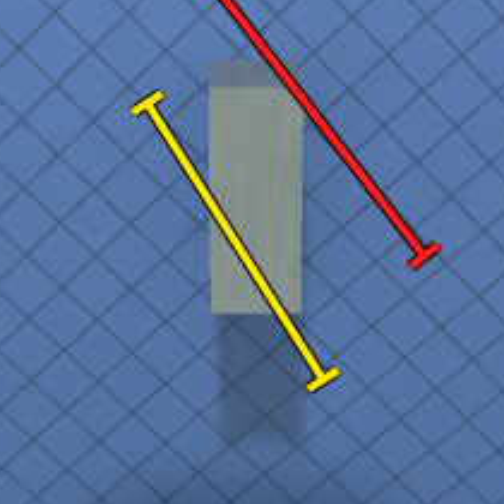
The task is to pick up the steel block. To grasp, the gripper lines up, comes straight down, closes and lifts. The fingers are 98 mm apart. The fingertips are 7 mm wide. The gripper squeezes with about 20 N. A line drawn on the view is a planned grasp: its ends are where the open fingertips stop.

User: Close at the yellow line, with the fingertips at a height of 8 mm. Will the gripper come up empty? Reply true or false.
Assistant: true
